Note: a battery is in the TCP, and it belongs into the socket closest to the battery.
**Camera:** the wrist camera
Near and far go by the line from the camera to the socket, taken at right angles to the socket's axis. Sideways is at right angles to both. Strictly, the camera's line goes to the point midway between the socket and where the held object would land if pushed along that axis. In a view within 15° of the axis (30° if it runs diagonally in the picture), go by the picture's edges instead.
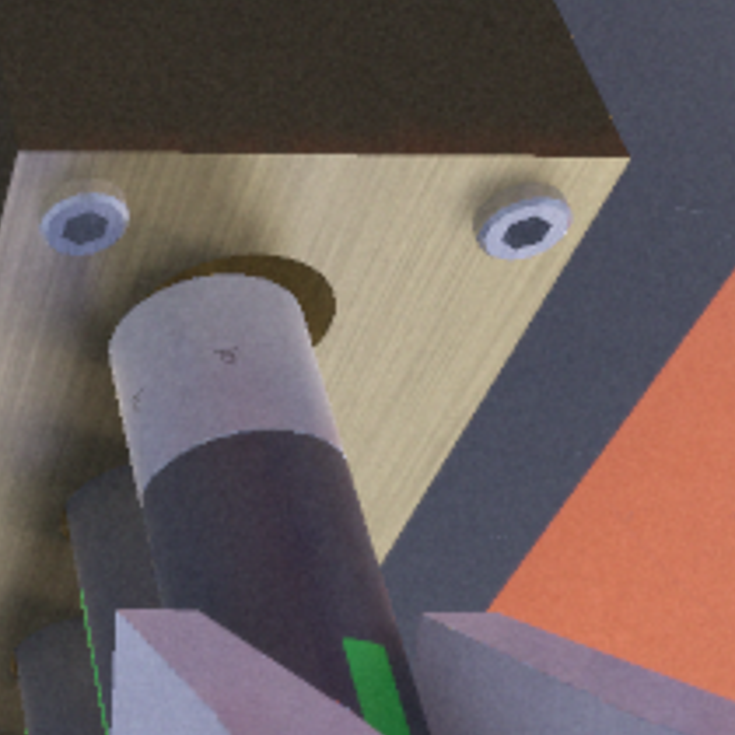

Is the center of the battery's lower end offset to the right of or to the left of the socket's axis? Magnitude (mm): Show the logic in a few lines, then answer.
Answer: Leading end at [204, 335], socket at [229, 325]
Gap along the axis ≈ 1.1 mm
Pushed straight in, it lands at [201, 324]
Its miss has a component of 26.6 px to the left
Scale that way ≈ 13.79 px/mm
Offset = 26.6 / 13.79 = 1.9 mm
Final answer: left, 1.9 mm
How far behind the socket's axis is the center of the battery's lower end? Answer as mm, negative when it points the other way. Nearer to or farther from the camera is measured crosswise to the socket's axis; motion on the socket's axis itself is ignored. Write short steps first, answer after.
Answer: Leading end at [204, 335], socket at [229, 325]
Gap along the axis ≈ 1.1 mm
Pushed straight in, it lands at [201, 324]
Its miss has a component of 7.5 px toward the viewer
Scale that way ≈ 8.28 px/mm
Offset = 7.5 / 8.28 = 0.9 mm
Final answer: -0.9
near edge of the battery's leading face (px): [188, 276]
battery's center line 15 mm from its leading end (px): [244, 493]
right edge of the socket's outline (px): [335, 297]
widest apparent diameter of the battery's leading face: 197 px
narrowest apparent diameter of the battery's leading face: 118 px
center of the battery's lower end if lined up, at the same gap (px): [231, 336]
